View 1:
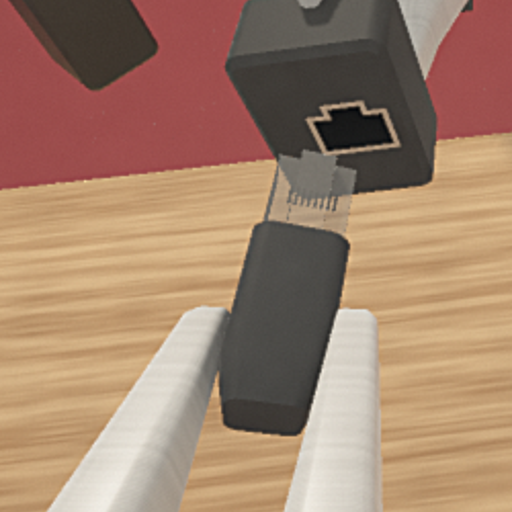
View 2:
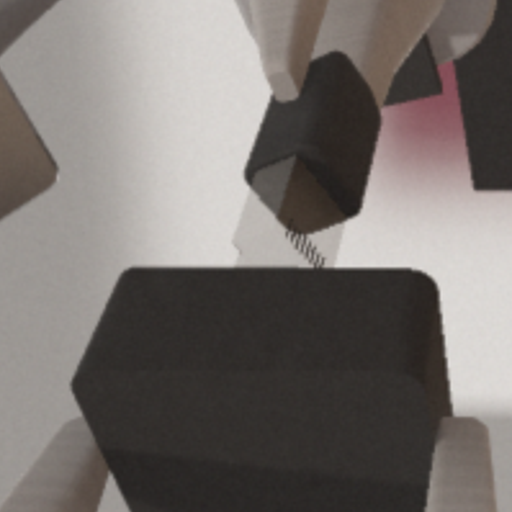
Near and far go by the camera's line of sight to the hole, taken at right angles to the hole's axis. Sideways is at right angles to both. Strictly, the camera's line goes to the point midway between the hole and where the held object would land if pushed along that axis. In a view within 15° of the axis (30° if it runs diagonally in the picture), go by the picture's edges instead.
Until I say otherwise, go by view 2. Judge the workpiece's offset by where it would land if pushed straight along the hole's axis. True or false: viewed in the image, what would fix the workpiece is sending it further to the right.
True
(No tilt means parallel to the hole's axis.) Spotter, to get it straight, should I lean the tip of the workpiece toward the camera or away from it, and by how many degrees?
Toward the camera, 2°
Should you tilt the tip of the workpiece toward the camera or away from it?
toward
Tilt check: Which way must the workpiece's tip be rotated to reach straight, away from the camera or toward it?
The tip must be rotated 2° toward the camera.
